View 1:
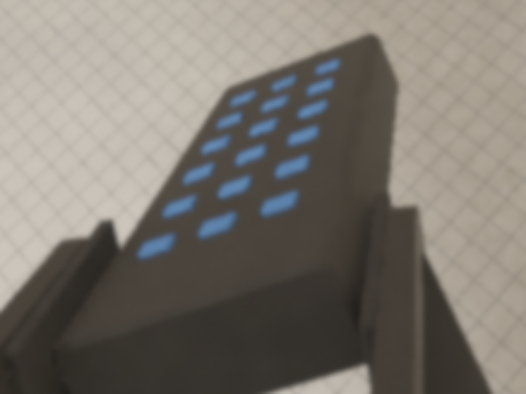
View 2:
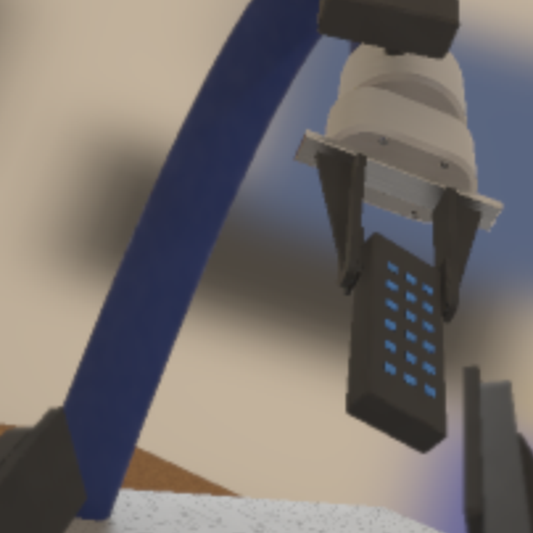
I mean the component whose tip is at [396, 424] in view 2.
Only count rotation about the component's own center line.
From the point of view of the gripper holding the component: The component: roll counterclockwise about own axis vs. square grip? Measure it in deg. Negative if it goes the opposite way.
14.1
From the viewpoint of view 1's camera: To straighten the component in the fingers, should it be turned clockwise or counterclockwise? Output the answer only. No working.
clockwise
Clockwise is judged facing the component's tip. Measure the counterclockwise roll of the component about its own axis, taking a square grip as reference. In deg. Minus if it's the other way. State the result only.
-14.1
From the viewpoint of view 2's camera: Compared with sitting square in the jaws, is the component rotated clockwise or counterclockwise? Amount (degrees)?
clockwise, 14.1°
